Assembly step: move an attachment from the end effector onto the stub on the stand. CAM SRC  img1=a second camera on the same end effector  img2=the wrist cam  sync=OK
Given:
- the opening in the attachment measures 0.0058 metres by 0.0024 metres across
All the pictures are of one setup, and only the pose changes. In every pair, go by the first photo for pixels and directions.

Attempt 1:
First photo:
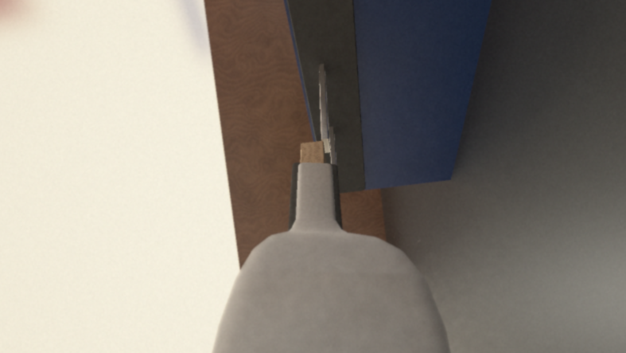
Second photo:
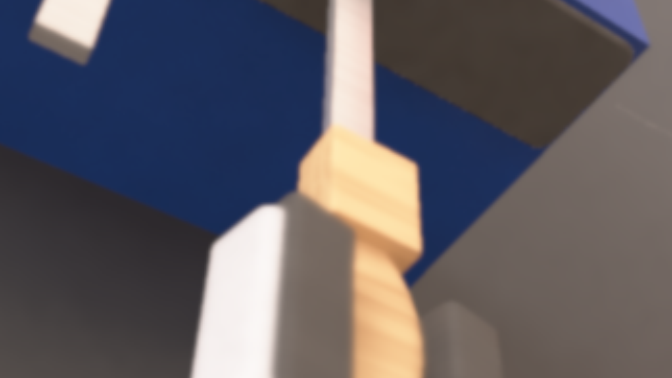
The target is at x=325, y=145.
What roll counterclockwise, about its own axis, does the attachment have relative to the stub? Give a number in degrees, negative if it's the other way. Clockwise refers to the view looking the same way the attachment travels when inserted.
-1.7
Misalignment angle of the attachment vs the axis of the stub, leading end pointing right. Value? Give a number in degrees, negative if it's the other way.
0.0
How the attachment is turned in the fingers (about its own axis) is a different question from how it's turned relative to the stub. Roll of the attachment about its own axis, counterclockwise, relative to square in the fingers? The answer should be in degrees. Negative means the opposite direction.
+11.2
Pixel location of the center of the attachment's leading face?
x=314, y=154
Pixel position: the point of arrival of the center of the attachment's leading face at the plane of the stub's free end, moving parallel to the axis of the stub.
x=314, y=150
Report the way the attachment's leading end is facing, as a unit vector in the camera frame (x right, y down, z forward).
[0.00, -0.74, 0.68]

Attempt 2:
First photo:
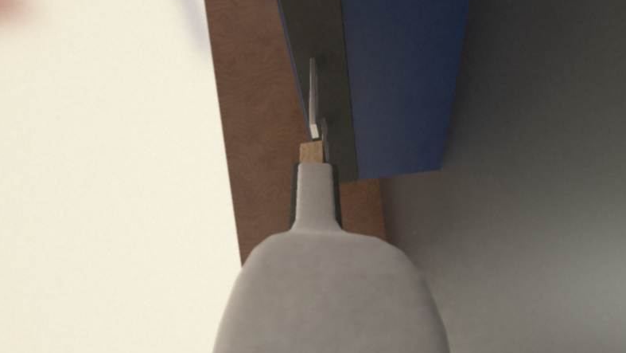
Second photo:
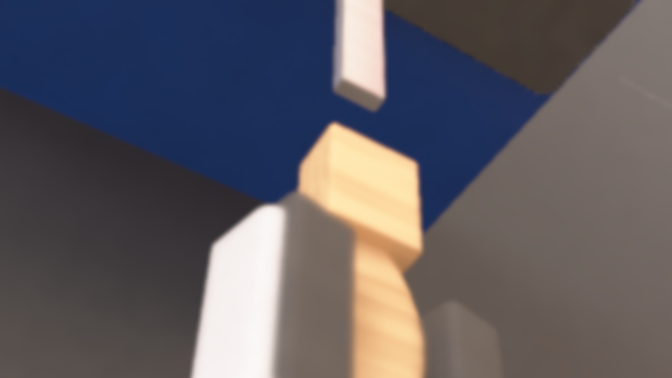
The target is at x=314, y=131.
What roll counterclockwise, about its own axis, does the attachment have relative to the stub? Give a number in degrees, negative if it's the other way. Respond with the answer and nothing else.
0.0
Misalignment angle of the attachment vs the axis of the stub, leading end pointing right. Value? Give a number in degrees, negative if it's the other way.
0.0
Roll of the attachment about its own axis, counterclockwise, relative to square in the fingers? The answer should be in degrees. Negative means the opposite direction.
+13.4
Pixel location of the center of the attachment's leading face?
x=314, y=154
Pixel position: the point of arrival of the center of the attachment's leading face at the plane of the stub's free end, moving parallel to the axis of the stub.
x=314, y=131
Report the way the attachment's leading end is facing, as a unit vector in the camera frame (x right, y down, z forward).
[0.00, -0.74, 0.68]

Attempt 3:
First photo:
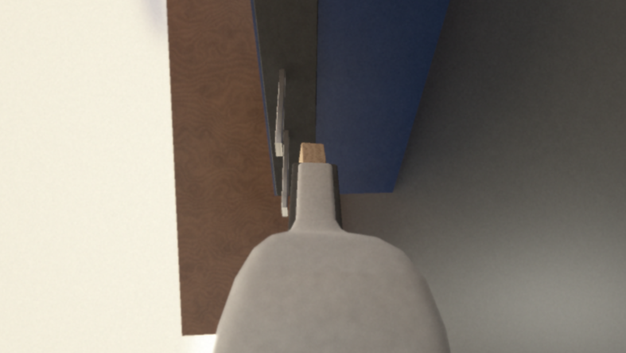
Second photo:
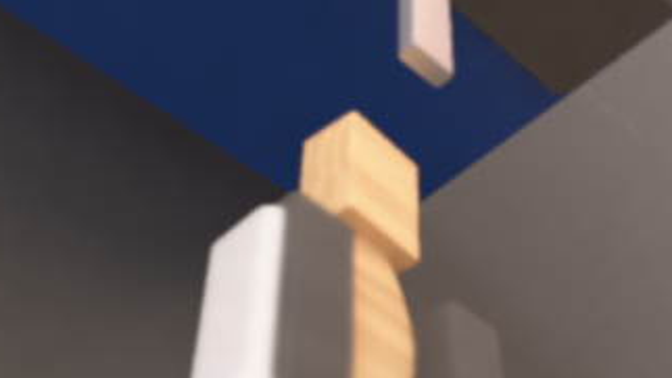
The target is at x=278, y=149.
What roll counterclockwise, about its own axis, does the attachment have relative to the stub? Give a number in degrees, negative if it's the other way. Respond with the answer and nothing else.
-7.1
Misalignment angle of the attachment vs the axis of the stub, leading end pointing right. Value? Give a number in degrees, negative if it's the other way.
-1.2
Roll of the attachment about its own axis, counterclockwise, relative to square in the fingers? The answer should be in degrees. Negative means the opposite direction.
-4.5
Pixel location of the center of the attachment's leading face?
x=310, y=155
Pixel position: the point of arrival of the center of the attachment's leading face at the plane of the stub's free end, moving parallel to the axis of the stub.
x=310, y=147
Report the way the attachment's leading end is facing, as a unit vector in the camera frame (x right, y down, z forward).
[-0.06, -0.72, 0.70]

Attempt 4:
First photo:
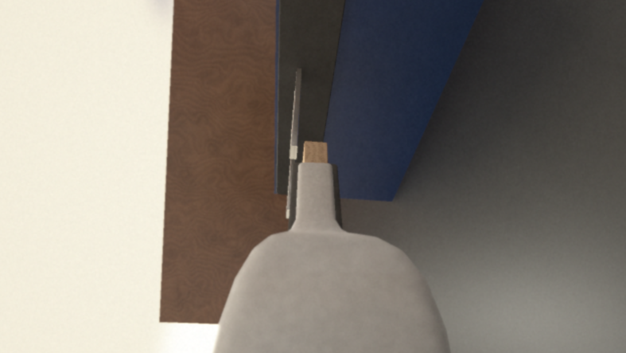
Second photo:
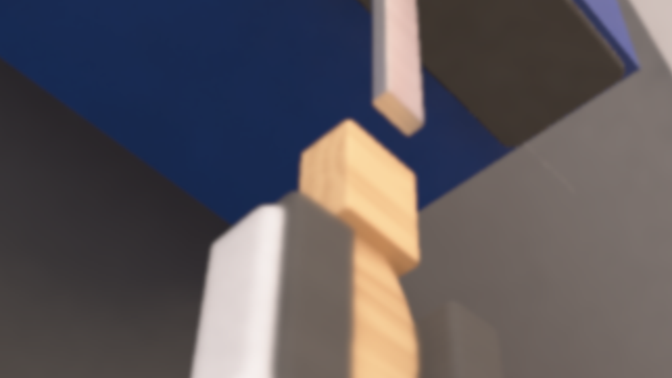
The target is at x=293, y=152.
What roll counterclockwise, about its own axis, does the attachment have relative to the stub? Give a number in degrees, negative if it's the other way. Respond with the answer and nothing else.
+0.3
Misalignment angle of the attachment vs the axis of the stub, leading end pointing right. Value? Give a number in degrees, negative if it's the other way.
-0.2
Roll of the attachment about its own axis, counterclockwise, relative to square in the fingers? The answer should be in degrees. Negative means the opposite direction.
-2.2
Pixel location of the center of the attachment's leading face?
x=314, y=154
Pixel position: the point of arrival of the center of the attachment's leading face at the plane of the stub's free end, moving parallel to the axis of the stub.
x=314, y=151
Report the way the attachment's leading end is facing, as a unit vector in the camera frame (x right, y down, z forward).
[0.00, -0.74, 0.68]

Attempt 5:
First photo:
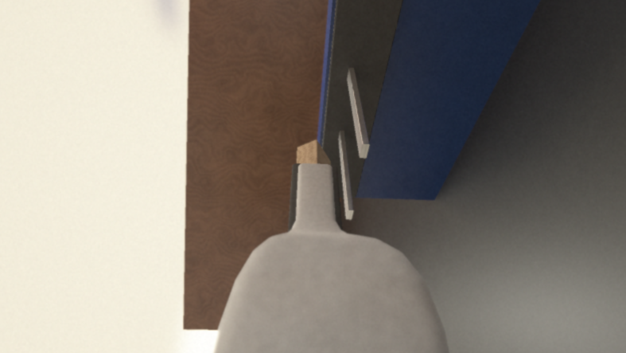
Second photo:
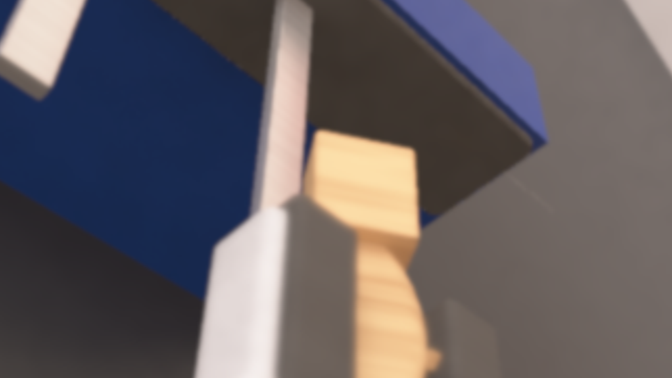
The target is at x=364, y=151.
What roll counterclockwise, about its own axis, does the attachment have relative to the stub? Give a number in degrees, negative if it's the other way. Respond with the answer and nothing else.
+30.3
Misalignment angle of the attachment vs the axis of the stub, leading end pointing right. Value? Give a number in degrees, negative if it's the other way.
0.0
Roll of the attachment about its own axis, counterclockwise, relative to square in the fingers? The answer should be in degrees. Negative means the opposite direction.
+30.3
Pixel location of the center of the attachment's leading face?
x=314, y=154
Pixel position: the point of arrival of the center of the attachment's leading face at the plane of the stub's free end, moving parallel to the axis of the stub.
x=314, y=153
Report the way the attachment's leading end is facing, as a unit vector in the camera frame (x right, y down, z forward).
[0.00, -0.74, 0.68]

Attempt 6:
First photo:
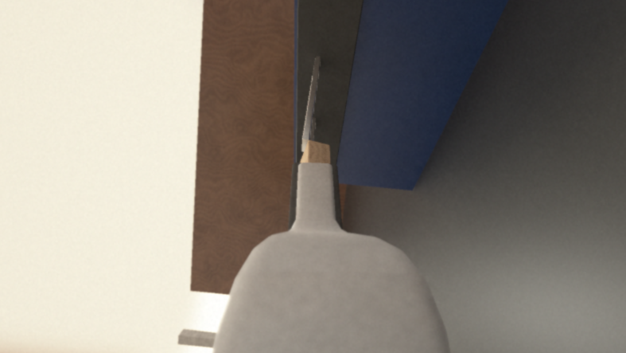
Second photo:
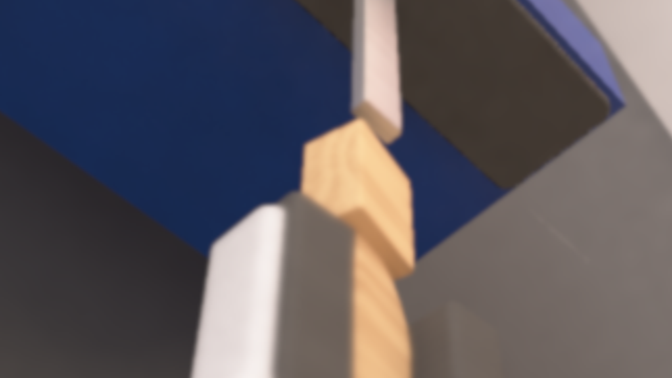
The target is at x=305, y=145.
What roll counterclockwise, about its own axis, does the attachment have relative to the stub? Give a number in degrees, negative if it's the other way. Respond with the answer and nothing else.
-14.0
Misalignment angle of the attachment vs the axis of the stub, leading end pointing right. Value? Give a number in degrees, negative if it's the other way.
-4.5
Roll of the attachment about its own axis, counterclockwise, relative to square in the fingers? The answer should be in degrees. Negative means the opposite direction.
-14.0
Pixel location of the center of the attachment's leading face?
x=314, y=154
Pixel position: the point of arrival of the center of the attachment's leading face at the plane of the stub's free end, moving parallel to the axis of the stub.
x=315, y=145
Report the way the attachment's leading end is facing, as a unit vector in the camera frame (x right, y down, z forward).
[0.00, -0.74, 0.68]
